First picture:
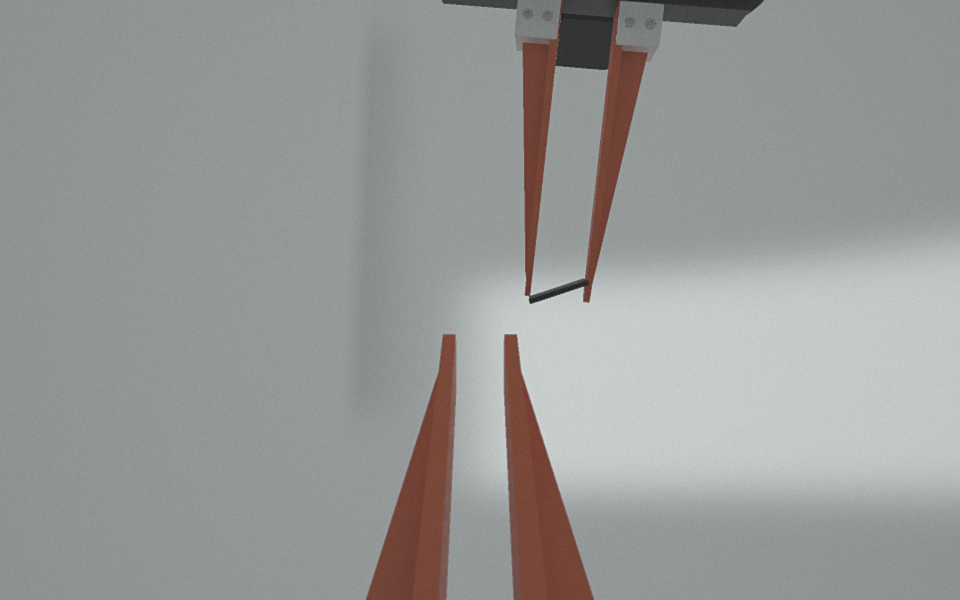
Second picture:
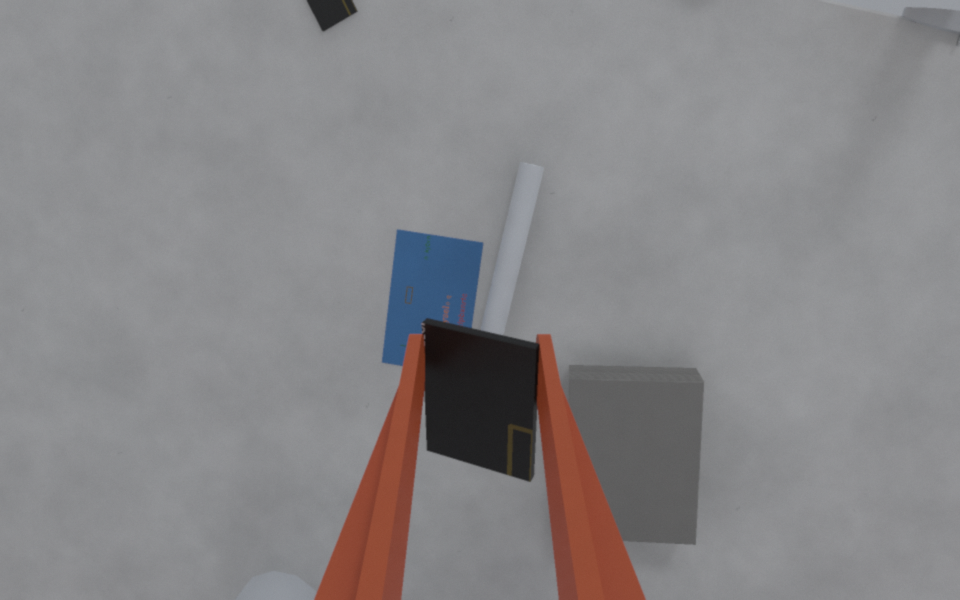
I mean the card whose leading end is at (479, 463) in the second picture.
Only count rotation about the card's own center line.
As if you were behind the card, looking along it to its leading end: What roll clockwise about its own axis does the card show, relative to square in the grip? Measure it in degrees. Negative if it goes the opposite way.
25
